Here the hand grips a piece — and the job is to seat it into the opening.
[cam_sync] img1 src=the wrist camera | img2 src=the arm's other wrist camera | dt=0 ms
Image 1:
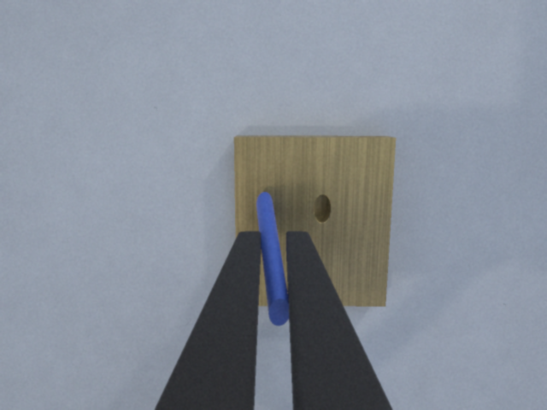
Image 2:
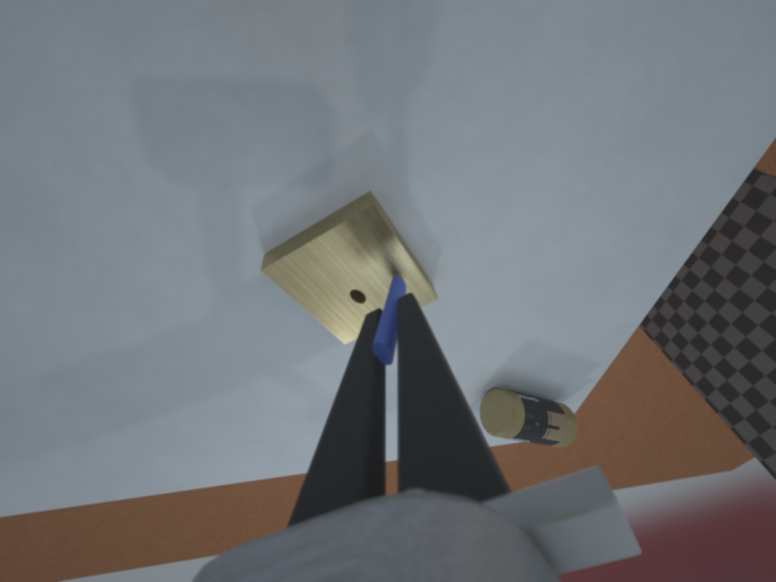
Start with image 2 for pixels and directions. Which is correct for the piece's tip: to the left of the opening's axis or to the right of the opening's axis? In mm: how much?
21 mm right

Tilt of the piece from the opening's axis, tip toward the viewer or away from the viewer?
Away

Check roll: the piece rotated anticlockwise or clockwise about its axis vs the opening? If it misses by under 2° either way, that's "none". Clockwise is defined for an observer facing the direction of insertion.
none

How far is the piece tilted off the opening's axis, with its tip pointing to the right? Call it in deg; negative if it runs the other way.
13

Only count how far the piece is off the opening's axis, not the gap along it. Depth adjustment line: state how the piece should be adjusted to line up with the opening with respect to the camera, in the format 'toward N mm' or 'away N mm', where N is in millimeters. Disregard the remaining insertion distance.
away 7 mm

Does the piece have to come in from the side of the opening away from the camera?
No
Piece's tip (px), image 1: (264, 204)
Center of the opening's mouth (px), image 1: (322, 209)
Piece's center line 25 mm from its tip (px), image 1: (270, 245)
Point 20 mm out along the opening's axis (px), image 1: (328, 221)
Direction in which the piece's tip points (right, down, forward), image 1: [-0.09, -0.55, 0.83]
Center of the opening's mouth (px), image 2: (358, 296)
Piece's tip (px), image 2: (399, 284)
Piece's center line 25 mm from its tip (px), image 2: (393, 310)
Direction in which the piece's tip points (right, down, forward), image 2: [0.12, -0.44, 0.89]
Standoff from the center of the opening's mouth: 3 mm
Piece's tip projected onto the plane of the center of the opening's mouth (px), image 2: (398, 280)
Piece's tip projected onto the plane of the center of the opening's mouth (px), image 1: (264, 202)

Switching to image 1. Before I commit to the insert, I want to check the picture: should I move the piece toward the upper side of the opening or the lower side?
Move it toward the lower side in the picture.

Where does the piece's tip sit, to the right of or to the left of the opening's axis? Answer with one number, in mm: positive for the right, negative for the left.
-22

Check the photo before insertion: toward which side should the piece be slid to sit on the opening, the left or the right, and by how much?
The right, 22 mm
